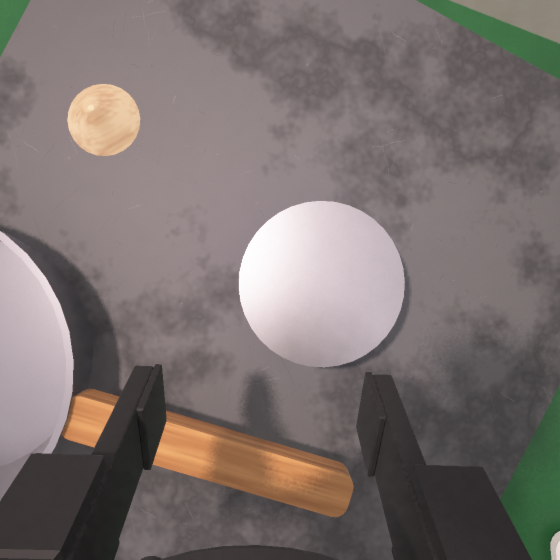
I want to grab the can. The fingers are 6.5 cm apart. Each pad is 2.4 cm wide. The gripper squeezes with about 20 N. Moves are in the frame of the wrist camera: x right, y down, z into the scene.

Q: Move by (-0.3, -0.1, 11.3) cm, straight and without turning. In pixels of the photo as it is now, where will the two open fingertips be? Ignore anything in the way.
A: (211, 340) and (319, 344)

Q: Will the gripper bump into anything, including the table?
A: Yes
